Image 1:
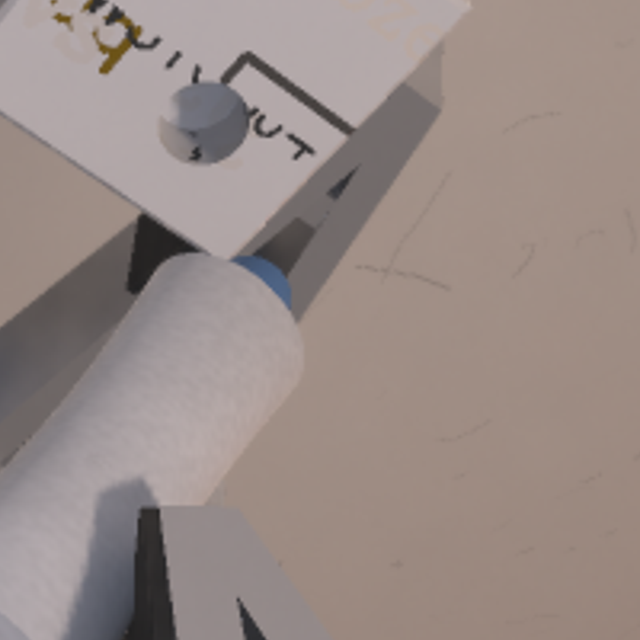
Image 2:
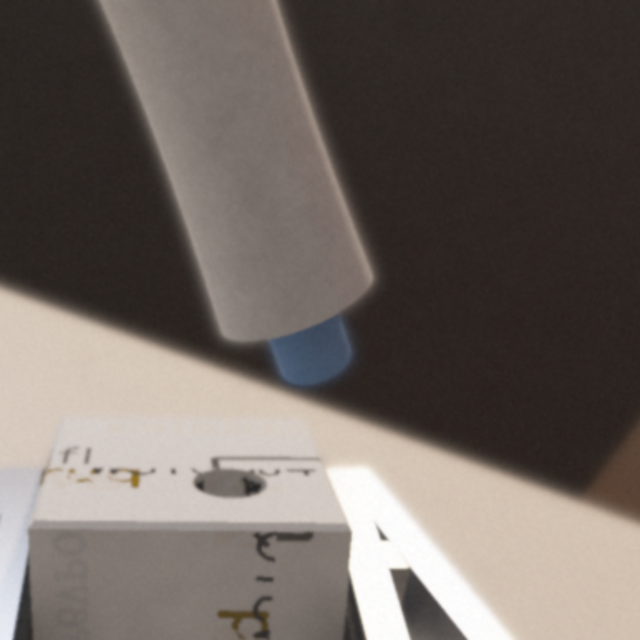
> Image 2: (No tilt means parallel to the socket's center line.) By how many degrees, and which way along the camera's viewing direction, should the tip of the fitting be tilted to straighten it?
15° toward the camera
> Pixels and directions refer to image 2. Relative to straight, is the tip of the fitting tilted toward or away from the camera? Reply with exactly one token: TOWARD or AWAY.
AWAY
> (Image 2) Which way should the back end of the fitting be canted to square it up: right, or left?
It should be canted right.
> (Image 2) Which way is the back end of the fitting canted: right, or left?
It's canted left.
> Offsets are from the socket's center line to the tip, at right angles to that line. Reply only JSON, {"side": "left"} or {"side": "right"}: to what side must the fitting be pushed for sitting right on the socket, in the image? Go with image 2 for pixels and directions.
{"side": "left"}
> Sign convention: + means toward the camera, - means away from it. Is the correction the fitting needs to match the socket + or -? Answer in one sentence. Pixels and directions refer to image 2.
The correction is -.
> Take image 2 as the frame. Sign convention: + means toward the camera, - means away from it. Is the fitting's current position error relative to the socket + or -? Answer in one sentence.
The error is +.
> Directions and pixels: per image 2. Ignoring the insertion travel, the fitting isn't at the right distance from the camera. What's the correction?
Move it farther from the camera.
